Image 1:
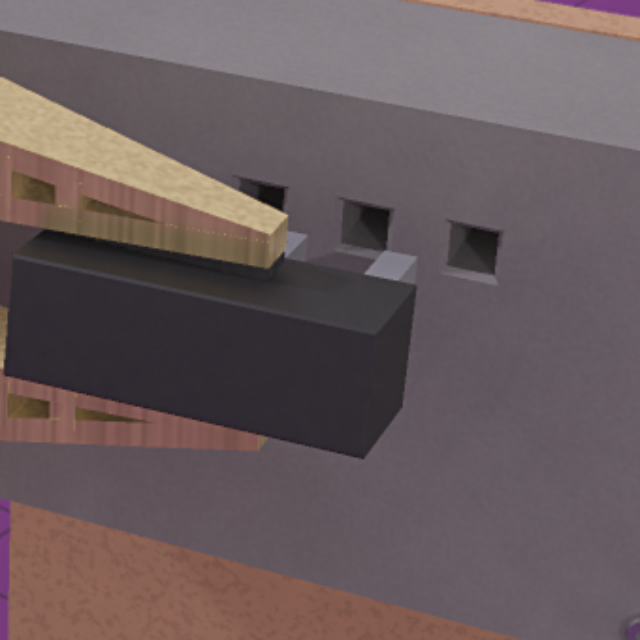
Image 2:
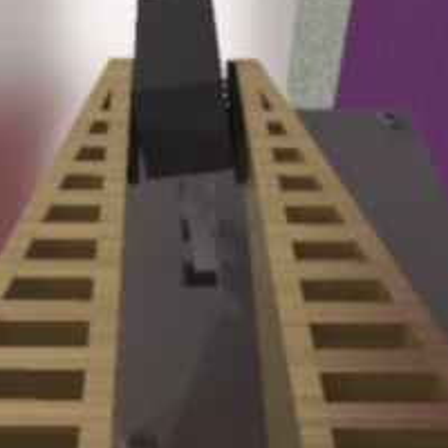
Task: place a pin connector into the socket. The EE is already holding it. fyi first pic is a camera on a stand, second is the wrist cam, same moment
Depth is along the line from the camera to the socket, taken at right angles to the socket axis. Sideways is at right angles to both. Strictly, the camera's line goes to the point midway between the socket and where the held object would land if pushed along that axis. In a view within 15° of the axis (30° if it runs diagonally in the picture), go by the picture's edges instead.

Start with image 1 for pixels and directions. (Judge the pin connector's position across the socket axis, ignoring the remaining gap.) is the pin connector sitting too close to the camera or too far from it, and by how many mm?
too far from the camera, 3.2 mm
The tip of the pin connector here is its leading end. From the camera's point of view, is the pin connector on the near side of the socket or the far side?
The far side.
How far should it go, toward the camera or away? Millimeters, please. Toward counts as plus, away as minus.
+3.2 mm
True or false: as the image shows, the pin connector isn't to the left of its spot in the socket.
False
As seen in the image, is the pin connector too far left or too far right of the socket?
Too far left
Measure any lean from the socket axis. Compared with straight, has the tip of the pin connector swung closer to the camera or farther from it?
farther
